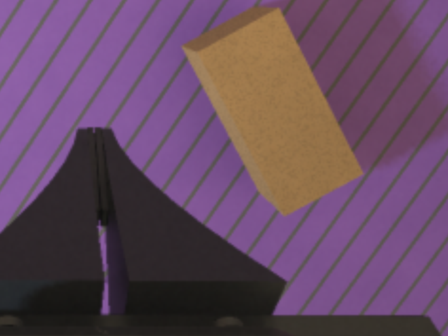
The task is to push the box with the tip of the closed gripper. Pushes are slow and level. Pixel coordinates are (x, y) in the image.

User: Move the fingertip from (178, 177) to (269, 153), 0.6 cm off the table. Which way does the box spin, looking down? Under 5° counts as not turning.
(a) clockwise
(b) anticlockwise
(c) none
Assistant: b
